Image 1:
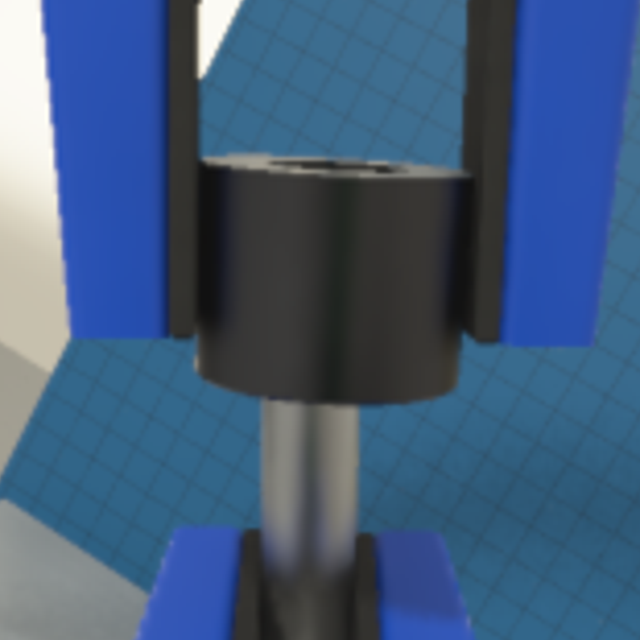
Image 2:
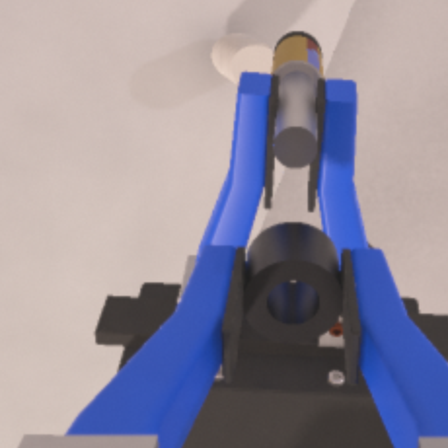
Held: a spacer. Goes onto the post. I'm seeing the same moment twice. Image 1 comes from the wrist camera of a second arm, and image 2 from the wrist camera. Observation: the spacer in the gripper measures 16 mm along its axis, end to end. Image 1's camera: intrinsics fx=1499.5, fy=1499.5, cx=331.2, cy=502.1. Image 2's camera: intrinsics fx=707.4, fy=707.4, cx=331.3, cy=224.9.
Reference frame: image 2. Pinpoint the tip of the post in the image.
x=295, y=147
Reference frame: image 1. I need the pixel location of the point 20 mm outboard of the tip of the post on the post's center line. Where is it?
x=317, y=123
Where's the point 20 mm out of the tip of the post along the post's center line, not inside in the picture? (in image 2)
x=294, y=185
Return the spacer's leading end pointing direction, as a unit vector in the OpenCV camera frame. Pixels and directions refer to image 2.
[-0.06, -0.48, 0.88]
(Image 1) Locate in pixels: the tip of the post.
x=312, y=341
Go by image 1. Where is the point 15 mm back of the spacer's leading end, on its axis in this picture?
x=337, y=180
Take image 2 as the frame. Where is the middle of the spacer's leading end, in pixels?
x=292, y=261
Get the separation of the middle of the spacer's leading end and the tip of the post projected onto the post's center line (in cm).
0.1 cm
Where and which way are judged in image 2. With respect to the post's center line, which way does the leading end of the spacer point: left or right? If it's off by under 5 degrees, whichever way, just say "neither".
neither
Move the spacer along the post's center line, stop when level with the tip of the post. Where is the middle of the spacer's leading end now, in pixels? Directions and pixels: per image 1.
x=326, y=386
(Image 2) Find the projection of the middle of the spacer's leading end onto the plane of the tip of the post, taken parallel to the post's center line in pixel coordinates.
x=292, y=260
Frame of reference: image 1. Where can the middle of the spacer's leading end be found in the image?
x=326, y=377
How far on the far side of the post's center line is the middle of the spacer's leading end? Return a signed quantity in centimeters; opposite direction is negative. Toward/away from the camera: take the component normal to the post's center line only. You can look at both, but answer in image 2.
2.6
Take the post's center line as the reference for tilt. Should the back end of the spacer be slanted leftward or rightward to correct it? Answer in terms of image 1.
It should be slanted leftward.
